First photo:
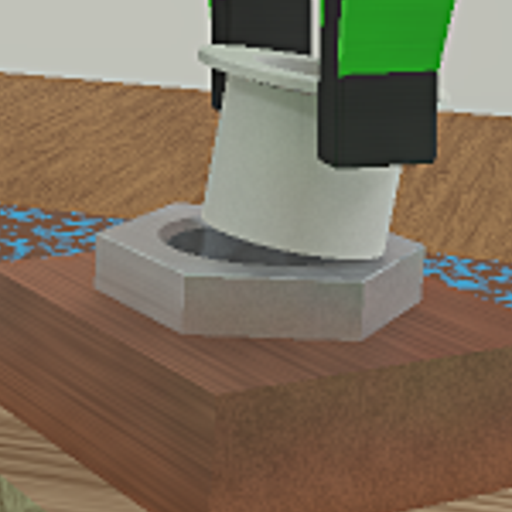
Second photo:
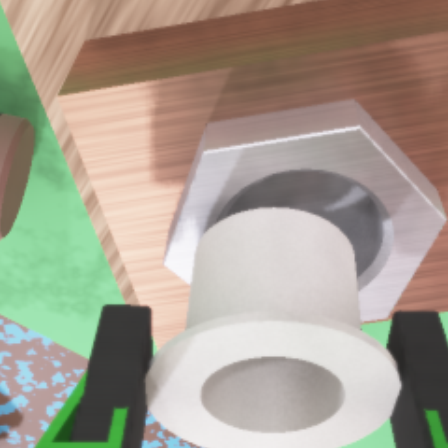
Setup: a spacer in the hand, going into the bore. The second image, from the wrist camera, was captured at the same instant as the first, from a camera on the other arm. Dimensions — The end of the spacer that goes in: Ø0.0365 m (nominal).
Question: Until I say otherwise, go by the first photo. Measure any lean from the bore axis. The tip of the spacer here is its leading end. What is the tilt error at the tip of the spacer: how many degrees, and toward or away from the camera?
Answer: 2° toward the camera
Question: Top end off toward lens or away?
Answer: away
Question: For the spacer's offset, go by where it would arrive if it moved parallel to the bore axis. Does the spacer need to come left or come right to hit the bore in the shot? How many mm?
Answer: Left, 6.2 mm
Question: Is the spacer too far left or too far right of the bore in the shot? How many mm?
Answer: Right, 6.2 mm
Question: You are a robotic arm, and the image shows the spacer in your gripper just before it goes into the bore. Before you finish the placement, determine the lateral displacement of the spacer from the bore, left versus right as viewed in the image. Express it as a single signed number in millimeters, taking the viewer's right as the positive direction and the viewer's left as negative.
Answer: +6.2 mm
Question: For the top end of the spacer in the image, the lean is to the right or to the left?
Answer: right
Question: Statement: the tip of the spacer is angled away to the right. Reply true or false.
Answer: false
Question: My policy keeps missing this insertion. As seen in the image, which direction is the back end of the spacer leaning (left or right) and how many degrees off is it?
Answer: Right, 8 degrees
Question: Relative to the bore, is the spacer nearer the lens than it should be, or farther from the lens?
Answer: Nearer
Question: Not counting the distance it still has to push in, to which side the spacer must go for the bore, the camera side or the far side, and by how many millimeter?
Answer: To the far side, 4.4 mm.
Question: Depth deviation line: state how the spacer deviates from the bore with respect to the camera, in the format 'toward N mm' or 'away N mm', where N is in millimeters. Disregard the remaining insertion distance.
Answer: toward 4.4 mm
